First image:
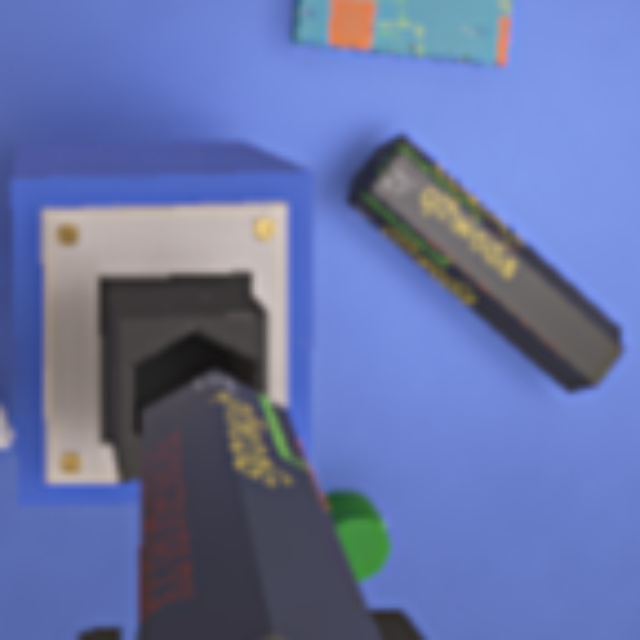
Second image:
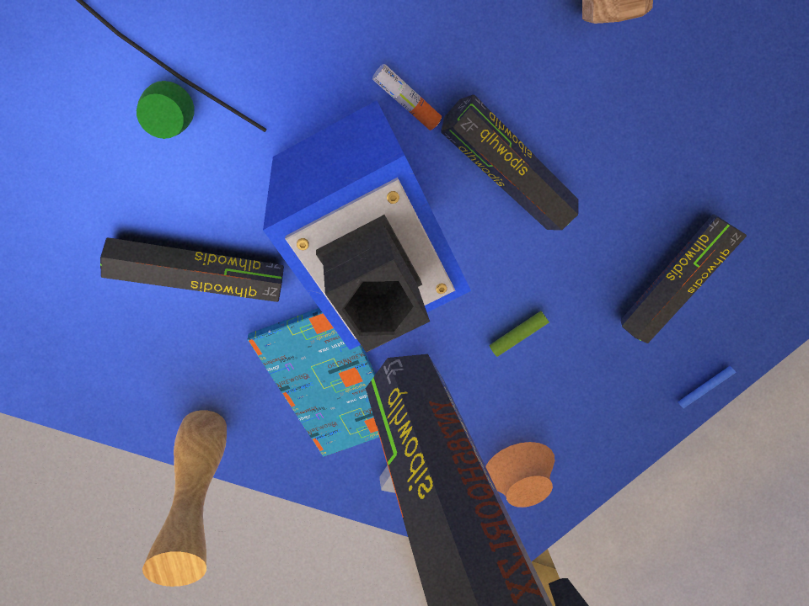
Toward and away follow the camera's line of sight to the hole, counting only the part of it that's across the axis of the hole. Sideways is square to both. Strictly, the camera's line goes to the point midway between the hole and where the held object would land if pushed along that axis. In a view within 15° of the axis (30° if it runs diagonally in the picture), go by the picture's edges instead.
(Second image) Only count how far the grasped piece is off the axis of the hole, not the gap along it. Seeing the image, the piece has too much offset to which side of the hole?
The right

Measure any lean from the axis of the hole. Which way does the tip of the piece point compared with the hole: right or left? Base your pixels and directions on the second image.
Left

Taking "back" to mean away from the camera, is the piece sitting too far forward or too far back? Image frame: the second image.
too far back

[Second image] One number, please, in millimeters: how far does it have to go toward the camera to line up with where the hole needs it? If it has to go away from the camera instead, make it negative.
+2.8 mm

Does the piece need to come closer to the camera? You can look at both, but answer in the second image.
Yes.
